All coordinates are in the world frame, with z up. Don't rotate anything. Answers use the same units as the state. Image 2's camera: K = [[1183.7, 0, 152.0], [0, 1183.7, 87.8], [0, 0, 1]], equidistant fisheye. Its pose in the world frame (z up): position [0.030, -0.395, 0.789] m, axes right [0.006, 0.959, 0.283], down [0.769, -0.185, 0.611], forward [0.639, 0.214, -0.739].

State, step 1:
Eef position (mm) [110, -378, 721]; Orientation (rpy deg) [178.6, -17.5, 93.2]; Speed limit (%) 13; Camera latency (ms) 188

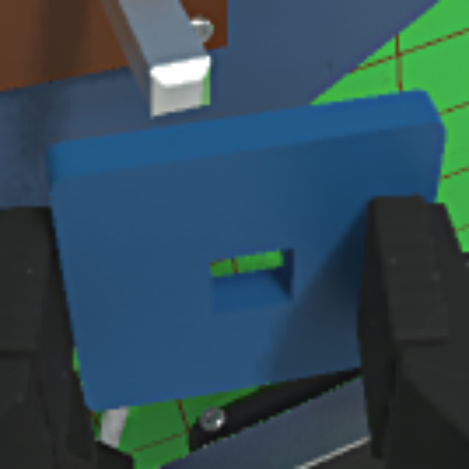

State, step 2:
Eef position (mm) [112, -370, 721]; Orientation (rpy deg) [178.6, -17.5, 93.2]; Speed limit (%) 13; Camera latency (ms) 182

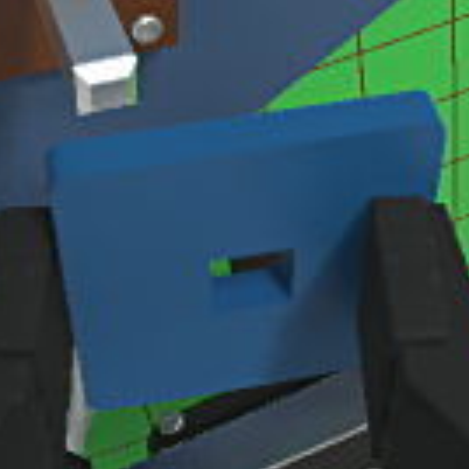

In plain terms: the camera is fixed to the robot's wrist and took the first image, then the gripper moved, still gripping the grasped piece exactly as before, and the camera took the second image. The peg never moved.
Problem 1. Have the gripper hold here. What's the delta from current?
[0, 0, 0]
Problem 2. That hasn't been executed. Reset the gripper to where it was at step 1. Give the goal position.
[110, -378, 721]
